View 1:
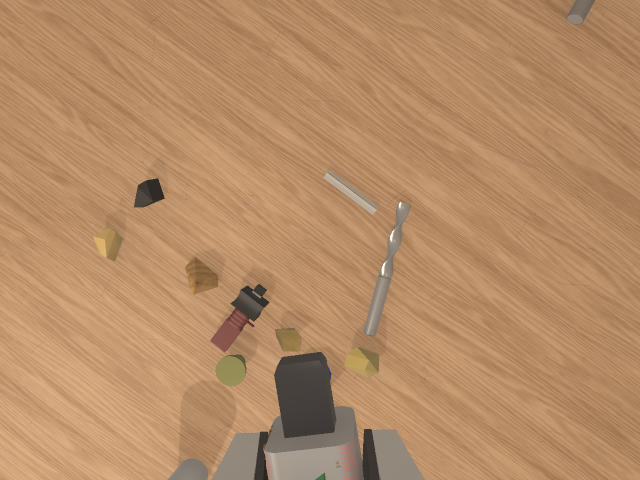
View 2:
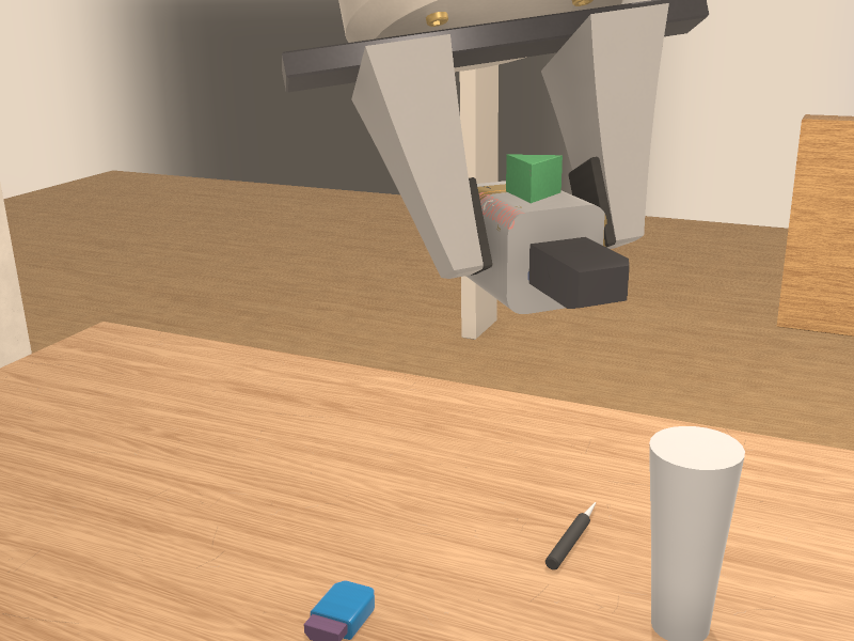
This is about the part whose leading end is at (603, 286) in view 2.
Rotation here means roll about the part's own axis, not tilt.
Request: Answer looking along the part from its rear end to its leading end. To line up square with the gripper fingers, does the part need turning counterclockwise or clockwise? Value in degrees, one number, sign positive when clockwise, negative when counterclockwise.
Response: +6
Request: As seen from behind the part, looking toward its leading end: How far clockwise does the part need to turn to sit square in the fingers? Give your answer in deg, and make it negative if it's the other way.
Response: +6
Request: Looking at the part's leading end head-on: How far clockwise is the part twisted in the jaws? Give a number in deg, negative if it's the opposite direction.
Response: +6
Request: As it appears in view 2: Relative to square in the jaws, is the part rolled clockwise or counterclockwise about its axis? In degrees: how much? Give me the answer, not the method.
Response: 6° clockwise
